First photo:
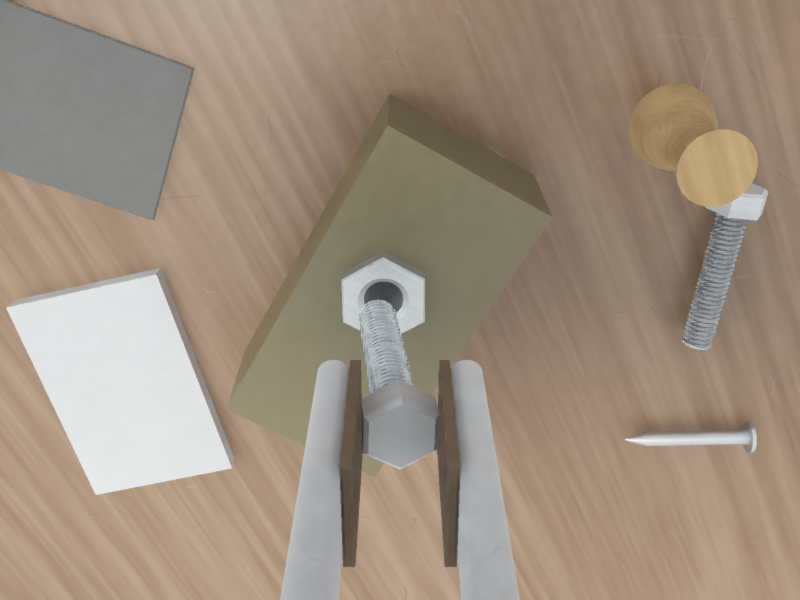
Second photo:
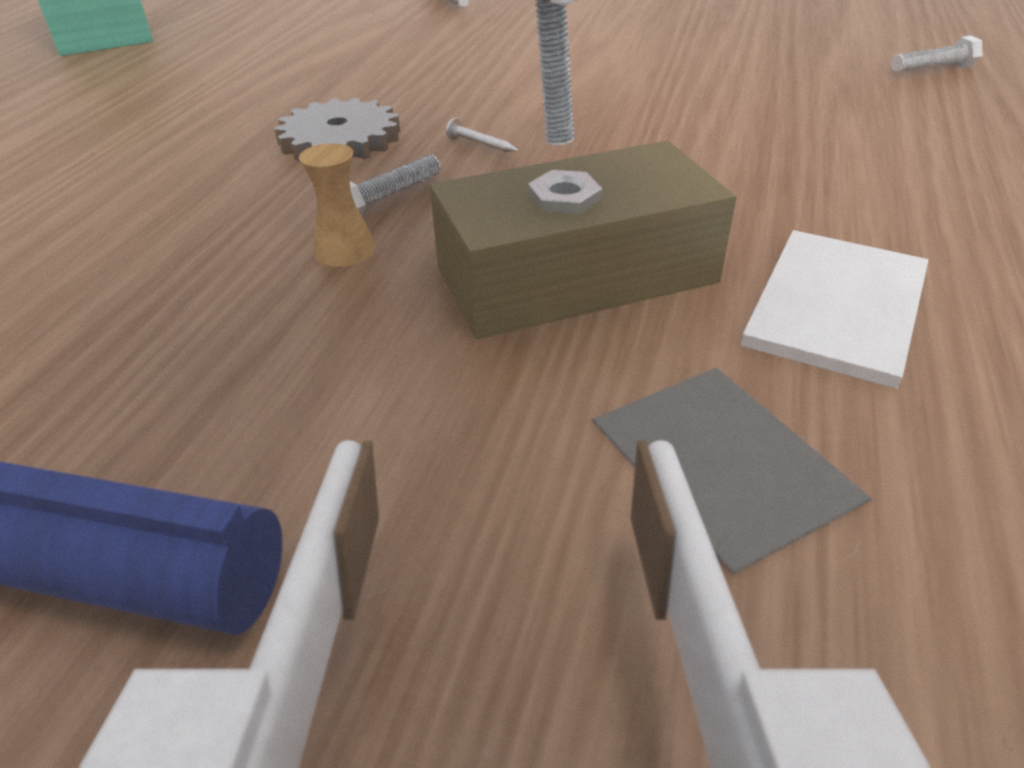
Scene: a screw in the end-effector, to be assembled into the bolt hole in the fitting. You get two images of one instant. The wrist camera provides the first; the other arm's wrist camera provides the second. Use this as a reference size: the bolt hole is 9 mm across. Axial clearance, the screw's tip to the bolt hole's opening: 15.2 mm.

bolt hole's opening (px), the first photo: (383, 301)
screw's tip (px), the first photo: (377, 315)
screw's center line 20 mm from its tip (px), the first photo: (387, 363)
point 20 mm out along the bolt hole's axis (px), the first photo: (381, 344)
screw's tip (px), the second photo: (560, 140)
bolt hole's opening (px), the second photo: (565, 184)
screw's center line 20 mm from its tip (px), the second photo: (554, 63)
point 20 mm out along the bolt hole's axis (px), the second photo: (567, 117)
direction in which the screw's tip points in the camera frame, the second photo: [0.11, 0.79, 0.60]
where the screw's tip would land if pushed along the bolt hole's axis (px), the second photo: (558, 191)
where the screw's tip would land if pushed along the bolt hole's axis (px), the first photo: (378, 284)
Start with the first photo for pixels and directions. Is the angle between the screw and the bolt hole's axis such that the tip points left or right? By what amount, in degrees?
7 deg left
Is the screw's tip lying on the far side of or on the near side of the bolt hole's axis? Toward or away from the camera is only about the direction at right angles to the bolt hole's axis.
near side
